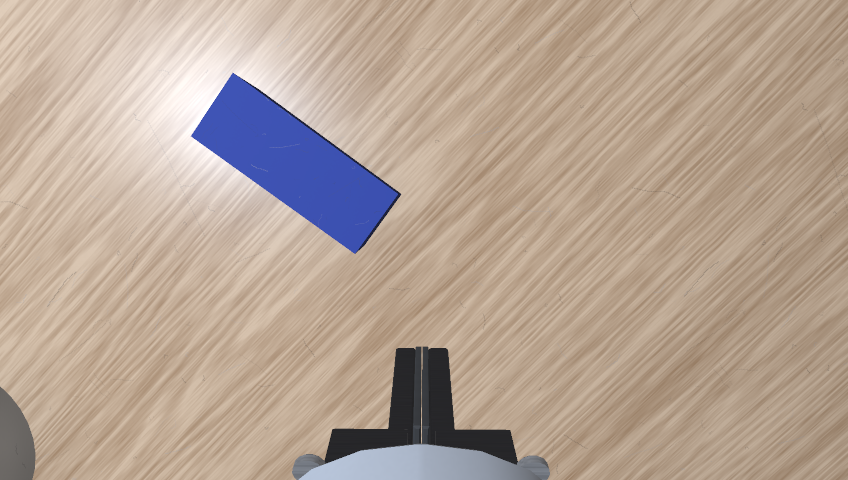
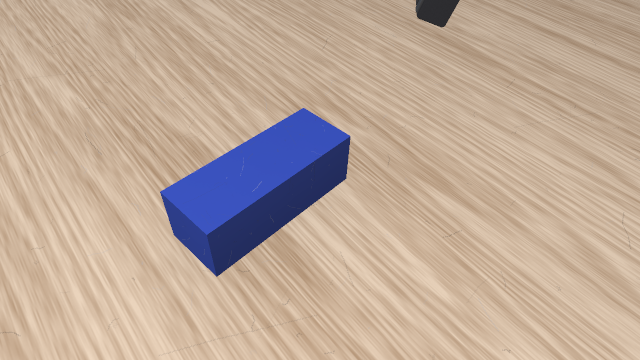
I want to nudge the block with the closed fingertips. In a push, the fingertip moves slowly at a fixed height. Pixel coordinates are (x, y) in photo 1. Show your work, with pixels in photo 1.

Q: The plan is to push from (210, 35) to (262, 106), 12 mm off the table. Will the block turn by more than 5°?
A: Center of mass: (304, 167)
Looking along the push, its line passes 1 mm left of the center of mass.
That leaves almost no lever to turn it.
Answer: No
